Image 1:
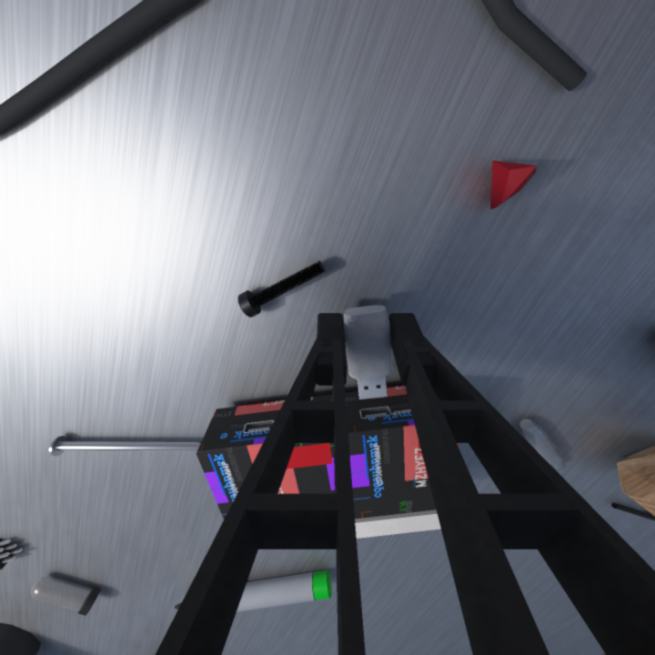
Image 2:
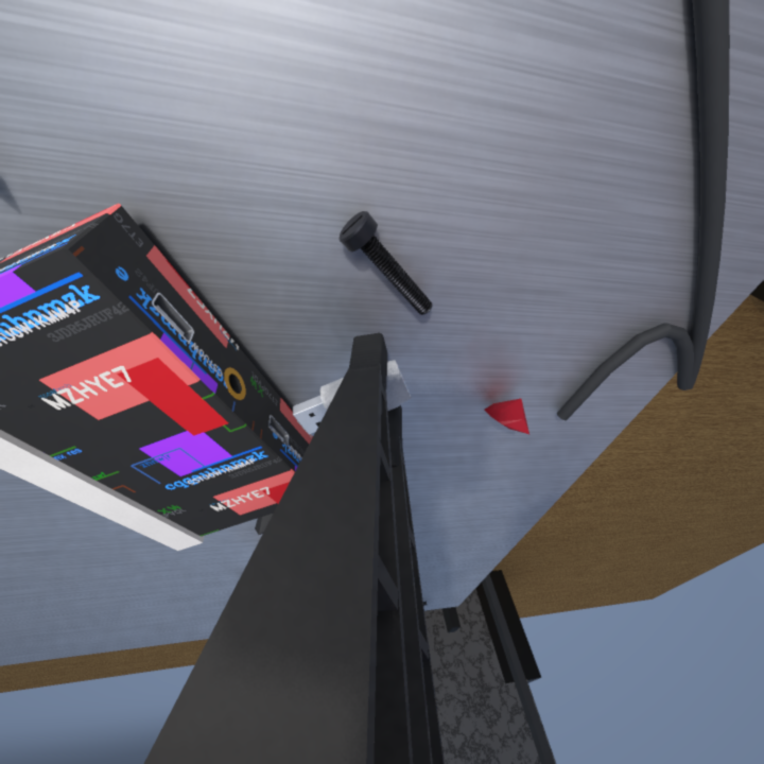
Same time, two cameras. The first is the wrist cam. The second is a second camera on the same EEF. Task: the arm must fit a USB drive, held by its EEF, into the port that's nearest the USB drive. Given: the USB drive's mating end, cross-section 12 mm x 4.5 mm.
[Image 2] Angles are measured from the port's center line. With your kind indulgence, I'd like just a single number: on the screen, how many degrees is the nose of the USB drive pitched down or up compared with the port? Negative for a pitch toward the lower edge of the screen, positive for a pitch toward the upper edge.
-2.3°
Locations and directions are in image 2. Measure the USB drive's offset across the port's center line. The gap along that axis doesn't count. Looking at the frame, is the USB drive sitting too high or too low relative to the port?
Too high
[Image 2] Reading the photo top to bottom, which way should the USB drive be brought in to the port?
Toward the bottom
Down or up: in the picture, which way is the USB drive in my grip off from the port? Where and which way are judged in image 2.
up
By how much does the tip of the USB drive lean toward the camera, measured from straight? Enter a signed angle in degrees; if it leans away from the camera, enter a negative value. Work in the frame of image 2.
1.7°
